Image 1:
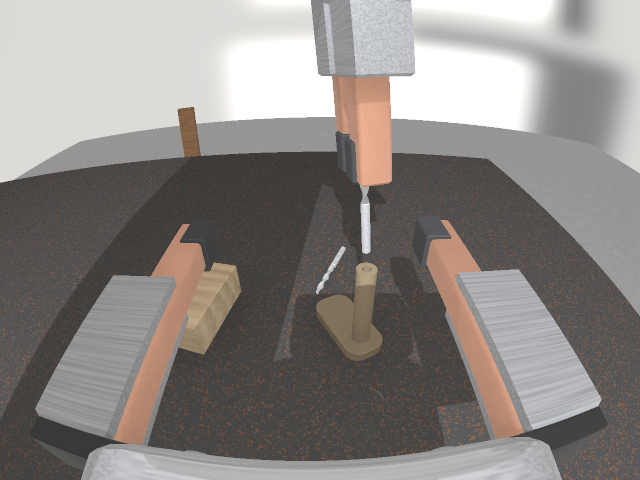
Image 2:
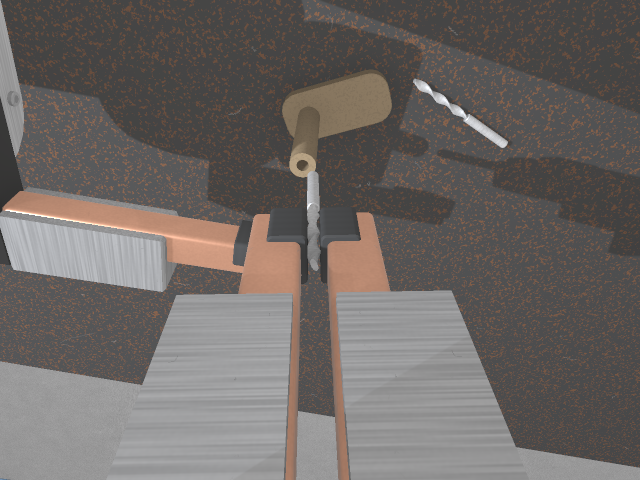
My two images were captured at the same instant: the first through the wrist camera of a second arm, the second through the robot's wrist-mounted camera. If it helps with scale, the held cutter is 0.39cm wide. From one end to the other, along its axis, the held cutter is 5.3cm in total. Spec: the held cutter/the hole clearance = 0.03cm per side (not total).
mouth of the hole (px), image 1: (366, 269)
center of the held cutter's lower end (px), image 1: (366, 251)
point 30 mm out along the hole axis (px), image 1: (371, 208)
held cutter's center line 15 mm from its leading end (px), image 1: (365, 221)
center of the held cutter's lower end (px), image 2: (312, 175)
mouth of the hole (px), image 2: (302, 165)
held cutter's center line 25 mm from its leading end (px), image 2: (313, 210)
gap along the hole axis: 7 mm
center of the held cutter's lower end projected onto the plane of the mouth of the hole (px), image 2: (313, 167)
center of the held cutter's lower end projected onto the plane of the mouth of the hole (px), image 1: (365, 263)
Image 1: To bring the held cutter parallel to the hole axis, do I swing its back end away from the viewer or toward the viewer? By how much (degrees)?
1 deg toward
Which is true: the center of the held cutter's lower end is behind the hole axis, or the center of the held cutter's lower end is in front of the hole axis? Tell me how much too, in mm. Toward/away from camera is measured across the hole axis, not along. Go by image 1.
4 mm behind
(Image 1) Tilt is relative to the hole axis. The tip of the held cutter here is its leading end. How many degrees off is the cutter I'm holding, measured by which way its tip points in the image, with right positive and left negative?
5°
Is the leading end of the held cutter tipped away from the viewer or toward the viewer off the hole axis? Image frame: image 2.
away
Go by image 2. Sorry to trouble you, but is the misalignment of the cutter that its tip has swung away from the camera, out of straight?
Yes
